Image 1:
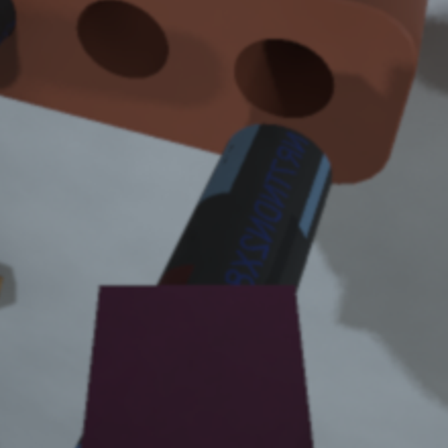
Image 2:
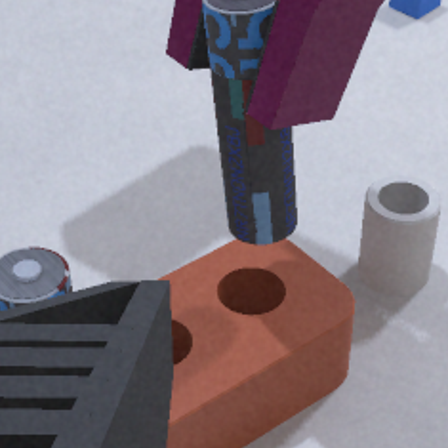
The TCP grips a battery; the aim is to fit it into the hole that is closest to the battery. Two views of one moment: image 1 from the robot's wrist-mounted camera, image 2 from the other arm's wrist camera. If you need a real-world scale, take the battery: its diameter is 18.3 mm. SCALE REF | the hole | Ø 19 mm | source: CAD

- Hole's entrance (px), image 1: [283, 79]
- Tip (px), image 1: [277, 166]
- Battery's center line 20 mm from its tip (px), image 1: [241, 255]
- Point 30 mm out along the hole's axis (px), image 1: [241, 199]
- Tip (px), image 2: [262, 223]
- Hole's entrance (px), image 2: [251, 290]
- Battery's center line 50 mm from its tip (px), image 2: [248, 53]
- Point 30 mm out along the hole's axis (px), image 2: [252, 205]
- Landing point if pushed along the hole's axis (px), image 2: [261, 283]
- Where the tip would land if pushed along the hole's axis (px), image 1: [304, 83]
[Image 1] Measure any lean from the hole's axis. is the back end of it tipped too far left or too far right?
left
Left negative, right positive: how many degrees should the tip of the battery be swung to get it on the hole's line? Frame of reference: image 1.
-3°
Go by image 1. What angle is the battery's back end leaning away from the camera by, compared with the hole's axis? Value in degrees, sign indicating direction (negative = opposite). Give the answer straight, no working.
-4
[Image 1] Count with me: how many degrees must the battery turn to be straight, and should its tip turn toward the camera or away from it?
4 degrees, toward the camera.
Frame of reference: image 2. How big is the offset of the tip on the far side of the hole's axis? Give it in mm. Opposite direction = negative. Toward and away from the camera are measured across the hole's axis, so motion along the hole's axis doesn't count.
2.8
